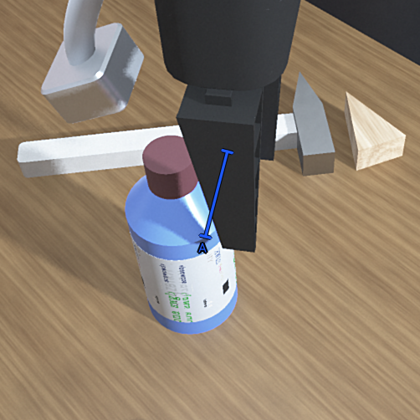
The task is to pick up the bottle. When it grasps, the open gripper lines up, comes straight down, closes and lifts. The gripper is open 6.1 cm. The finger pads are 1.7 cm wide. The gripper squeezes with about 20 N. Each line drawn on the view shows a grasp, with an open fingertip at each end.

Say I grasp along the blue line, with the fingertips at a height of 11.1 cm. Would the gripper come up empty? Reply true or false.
true
